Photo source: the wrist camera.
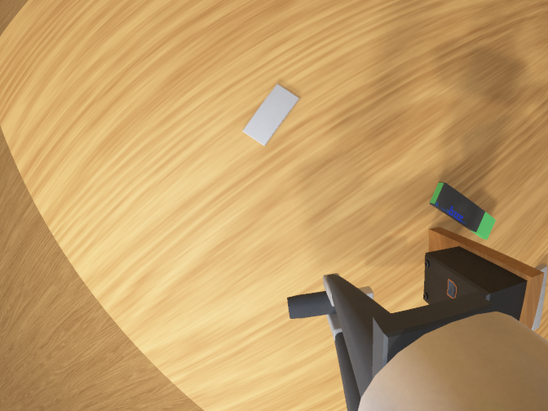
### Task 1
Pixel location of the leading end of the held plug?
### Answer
[371, 295]
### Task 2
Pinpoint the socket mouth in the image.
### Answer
[451, 289]
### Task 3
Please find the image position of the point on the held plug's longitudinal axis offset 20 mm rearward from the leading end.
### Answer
[336, 301]
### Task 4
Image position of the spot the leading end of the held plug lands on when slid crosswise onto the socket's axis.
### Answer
[380, 306]
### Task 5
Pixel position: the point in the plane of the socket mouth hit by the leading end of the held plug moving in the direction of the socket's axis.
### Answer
[437, 281]
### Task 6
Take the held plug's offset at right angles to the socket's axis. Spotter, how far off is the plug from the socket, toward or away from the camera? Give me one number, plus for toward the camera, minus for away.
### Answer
-14 mm
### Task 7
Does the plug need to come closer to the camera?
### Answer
Yes.
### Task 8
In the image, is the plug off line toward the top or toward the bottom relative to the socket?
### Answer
Toward the top
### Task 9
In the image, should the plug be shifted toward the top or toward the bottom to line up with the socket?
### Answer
Toward the bottom
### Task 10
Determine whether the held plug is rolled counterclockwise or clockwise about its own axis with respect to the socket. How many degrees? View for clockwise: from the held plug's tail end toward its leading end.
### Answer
Hard to tell from this view: somewhere between 21 degrees clockwise and 11 degrees counterclockwise. A closer look or another angle would help.
